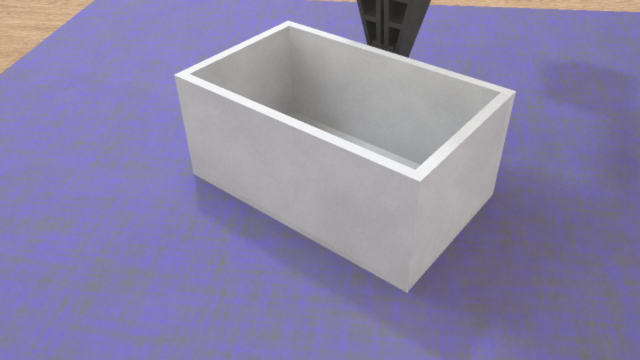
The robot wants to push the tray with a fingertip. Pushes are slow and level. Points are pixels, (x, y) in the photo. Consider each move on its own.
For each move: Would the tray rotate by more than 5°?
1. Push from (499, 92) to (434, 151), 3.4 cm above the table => Yes
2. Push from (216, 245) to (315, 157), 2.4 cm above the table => No
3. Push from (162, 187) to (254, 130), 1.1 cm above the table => Yes
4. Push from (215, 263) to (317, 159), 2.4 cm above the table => No
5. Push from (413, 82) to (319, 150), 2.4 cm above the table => No
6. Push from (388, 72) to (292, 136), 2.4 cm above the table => Yes
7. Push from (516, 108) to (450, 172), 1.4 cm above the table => Yes
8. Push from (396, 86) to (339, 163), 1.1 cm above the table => No
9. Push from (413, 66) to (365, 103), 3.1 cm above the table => No
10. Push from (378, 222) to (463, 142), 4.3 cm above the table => Yes
